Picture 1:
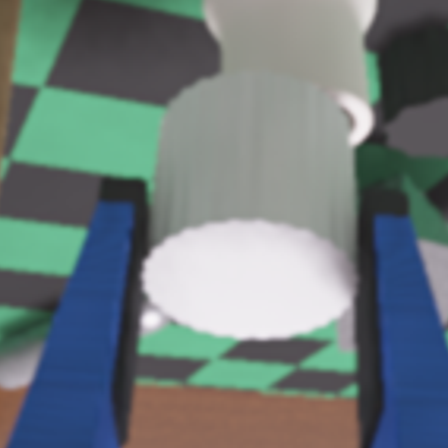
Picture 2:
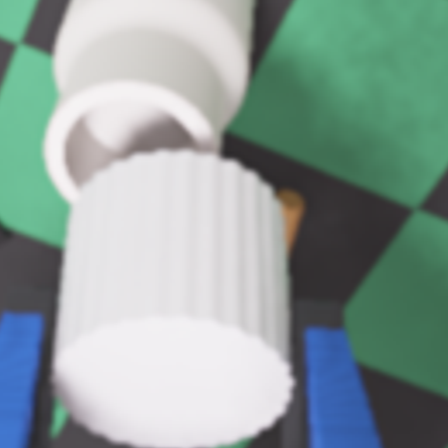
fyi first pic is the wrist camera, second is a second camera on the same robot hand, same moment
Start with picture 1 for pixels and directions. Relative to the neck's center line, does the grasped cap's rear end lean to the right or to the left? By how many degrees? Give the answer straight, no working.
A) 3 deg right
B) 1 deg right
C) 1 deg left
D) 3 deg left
D
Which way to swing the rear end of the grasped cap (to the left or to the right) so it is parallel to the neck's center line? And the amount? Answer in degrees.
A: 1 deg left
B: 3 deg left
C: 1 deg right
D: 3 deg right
D
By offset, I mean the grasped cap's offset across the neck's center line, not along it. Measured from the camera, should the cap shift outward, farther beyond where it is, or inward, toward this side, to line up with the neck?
Outward
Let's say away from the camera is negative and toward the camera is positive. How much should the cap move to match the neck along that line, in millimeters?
-7 mm
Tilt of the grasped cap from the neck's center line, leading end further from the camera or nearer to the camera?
Further
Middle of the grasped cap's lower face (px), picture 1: (255, 136)
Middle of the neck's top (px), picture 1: (297, 127)
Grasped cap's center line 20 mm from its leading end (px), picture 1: (251, 255)
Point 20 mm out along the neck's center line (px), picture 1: (305, 253)
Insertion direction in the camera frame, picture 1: [-0.03, -0.86, 0.51]
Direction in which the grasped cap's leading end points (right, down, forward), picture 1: [0.03, -0.74, 0.67]
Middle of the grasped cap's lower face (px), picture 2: (177, 226)
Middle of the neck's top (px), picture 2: (131, 160)
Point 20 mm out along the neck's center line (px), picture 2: (110, 258)
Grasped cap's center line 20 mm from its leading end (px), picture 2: (172, 357)
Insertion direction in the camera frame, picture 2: [0.09, -0.59, 0.80]
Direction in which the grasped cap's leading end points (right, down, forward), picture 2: [0.03, -0.74, 0.67]
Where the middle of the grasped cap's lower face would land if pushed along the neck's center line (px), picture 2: (180, 204)
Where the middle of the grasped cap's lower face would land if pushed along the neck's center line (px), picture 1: (254, 107)
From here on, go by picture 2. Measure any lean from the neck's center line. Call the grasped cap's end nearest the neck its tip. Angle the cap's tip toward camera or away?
away
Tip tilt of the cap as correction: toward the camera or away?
As correction, the tip should be tilted 11° away from the camera.
